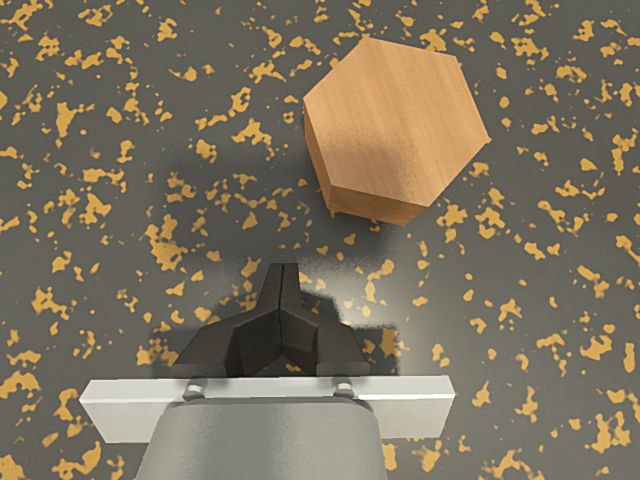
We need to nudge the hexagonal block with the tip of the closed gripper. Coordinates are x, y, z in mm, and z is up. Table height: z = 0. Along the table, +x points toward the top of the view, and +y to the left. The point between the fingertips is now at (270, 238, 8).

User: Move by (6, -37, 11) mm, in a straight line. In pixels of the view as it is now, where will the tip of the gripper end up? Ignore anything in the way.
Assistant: (391, 267)

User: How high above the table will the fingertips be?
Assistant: 19 mm

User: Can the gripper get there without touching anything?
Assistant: Yes.

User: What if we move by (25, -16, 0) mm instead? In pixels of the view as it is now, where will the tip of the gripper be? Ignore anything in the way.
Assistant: (329, 221)

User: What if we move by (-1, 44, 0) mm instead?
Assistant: (164, 289)

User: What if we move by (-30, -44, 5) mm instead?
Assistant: (413, 374)

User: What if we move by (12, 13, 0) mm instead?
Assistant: (250, 255)
